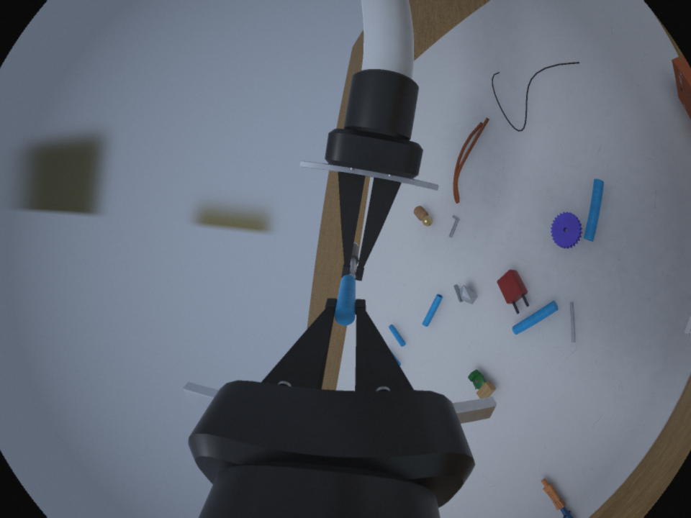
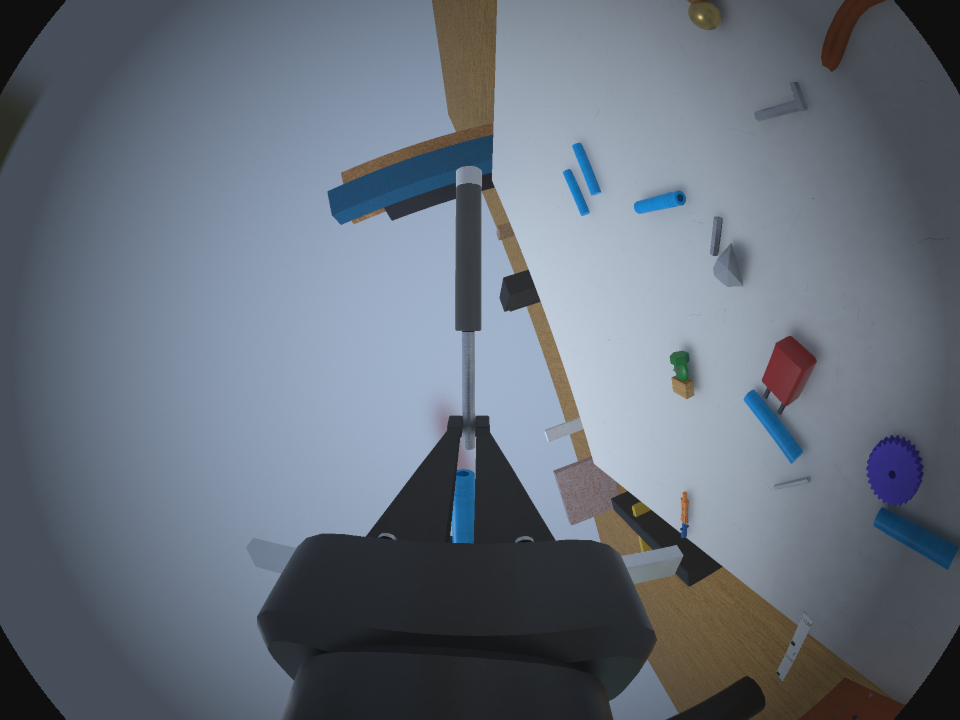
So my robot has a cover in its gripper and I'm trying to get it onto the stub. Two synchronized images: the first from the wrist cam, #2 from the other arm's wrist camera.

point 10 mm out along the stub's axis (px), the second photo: [469, 464]
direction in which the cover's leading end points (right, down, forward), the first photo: [0.04, -0.25, 0.97]
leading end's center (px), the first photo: [348, 281]
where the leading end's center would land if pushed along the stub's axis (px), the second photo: [462, 447]
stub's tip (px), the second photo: [469, 448]
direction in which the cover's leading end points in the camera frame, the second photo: [0.00, -1.00, -0.10]
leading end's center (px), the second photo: [462, 473]
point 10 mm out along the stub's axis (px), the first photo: [352, 279]
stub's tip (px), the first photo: [352, 276]
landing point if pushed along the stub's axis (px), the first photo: [348, 276]
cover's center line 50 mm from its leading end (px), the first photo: [346, 302]
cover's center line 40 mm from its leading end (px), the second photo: [463, 530]
